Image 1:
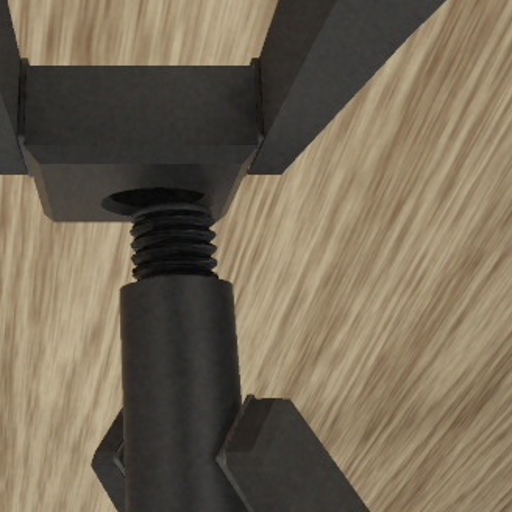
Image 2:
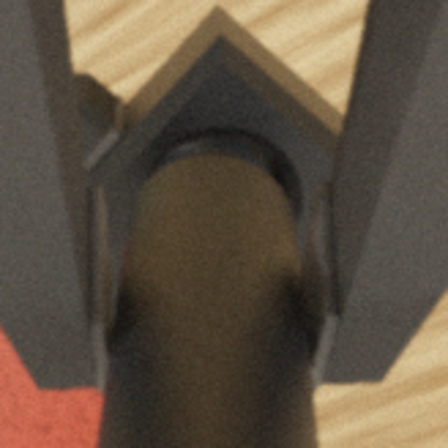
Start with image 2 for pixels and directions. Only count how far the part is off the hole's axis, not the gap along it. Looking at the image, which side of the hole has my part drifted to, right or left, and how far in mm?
Left, 1 mm
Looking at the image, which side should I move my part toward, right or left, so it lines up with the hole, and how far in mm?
Right, 1 mm
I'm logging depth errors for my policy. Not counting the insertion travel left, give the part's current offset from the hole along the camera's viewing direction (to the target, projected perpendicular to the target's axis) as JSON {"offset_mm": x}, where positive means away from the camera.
{"offset_mm": -3}
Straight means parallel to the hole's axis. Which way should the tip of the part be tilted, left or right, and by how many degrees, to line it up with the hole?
Left, 2 degrees
